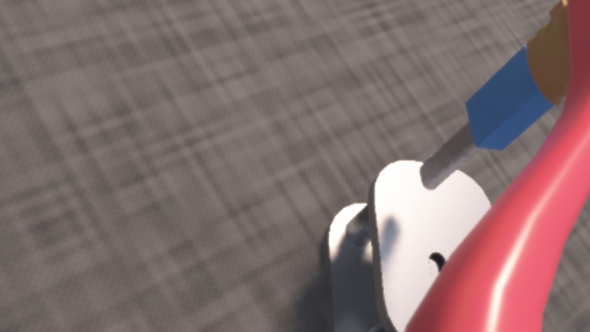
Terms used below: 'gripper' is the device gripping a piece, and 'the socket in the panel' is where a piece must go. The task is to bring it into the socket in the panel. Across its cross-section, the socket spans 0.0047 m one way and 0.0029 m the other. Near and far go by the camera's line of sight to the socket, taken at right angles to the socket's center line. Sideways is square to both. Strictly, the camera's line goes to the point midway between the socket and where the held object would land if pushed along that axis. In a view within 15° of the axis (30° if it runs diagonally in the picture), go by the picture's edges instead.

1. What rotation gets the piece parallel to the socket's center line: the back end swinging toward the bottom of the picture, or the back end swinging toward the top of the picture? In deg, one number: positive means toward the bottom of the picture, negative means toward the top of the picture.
0
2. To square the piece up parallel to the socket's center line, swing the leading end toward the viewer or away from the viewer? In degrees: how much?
0°
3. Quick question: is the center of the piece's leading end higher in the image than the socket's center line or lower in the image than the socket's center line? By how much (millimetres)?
11.3 mm higher
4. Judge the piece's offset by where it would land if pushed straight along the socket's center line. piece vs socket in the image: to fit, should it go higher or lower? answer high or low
low
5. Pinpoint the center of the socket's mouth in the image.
[438, 267]
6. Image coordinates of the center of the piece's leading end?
[427, 177]
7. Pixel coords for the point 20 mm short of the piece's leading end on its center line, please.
[503, 108]
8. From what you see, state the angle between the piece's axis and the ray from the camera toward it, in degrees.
44
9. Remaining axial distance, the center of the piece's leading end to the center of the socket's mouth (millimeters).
6.9 mm
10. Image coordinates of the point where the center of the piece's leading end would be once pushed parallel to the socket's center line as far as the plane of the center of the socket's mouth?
[404, 198]
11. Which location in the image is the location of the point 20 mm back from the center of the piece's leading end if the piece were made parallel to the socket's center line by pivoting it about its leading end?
[503, 108]
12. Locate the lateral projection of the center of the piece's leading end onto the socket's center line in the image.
[463, 247]
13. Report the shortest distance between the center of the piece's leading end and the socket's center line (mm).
11.7
